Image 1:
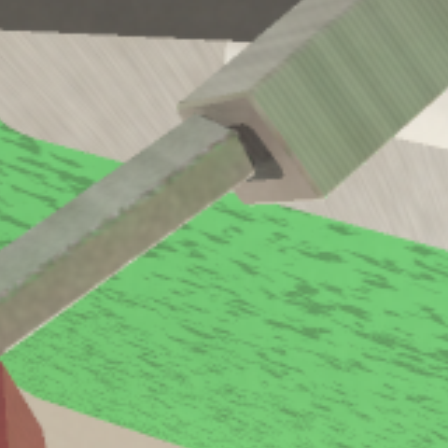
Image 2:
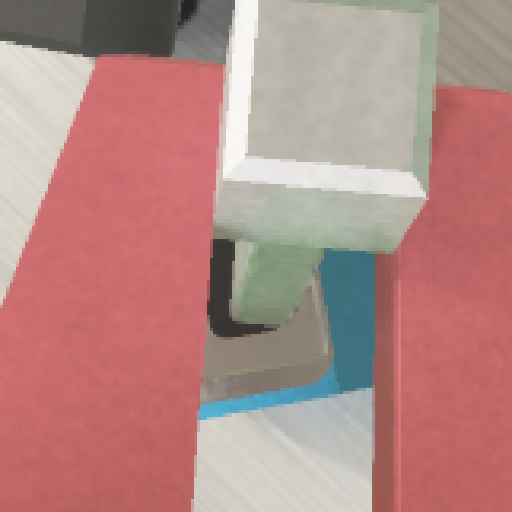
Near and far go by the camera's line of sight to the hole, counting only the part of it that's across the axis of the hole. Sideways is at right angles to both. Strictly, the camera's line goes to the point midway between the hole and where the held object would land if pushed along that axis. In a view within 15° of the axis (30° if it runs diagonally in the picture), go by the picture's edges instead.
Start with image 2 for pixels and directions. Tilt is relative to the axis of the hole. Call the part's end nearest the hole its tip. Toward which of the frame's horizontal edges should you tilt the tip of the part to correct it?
Toward the top edge
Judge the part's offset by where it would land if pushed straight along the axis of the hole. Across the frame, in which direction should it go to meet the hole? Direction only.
left
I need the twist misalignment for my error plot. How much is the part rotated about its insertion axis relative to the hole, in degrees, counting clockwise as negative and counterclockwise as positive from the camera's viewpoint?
-15°
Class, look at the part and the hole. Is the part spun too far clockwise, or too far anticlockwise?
clockwise
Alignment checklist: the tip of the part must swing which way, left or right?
right
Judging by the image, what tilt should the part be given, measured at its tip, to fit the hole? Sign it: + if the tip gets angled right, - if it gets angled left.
2°
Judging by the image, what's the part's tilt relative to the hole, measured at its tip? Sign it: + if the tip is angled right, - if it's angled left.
-2°
